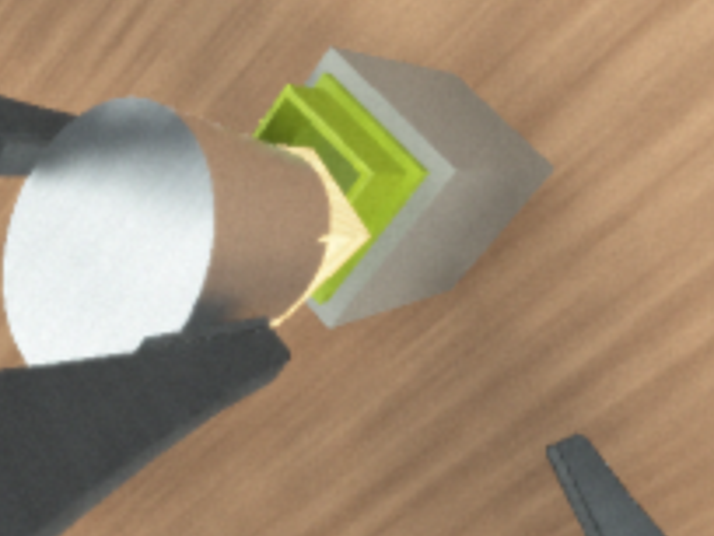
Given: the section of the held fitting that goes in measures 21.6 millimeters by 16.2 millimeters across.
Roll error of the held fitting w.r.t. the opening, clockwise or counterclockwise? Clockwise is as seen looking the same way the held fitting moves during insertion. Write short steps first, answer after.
Across its tip, its midline runs from (273, 198) to (325, 279)
Matched to the opening, that would run from (270, 202) to (330, 275)
So it's rolled about 8° clockwise
Final answer: Clockwise
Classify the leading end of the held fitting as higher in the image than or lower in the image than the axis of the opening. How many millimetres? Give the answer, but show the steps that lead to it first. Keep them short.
Tip at (299, 238), opening at (282, 191)
Gap along the axis ≈ 5.7 mm
Pushed straight in, it lands at (321, 235)
Its miss has a component of 46.8 px down in the image
Scale that way ≈ 6.42 px/mm
Offset = 46.8 / 6.42 = 7.3 mm
Final answer: Lower, 7.3 mm
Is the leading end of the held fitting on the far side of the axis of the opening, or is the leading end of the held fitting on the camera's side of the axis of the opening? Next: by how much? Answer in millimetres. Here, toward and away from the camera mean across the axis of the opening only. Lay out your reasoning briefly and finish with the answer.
Tip at (299, 238), opening at (282, 191)
Gap along the axis ≈ 5.7 mm
Pushed straight in, it lands at (321, 235)
Its miss has a component of 34.8 px towards the camera
Scale that way ≈ 5.25 px/mm
Offset = 34.8 / 5.25 = 6.6 mm
Final answer: Camera's side, 6.6 mm
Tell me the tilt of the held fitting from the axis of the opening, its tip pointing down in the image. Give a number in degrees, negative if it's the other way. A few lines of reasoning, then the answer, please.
Tip at (299, 238)
30 mm back along its center line: (136, 246)
If it were straight, that would be at (146, 259)
The difference has a component of 12.9 px up in the image
At about 8.57 px/mm, that's 12.9 / 8.57 = 1.5 mm
Its rear end leans asin(1.5 / 30) = 3° that way, so its tip points down in the image
Final answer: 3
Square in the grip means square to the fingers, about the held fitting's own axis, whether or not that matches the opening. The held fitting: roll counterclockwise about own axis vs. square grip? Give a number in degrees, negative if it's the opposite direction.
-8
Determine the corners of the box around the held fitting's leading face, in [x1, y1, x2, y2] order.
[234, 153, 371, 320]
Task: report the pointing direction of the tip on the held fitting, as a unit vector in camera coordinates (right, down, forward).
[0.50, -0.02, 0.87]
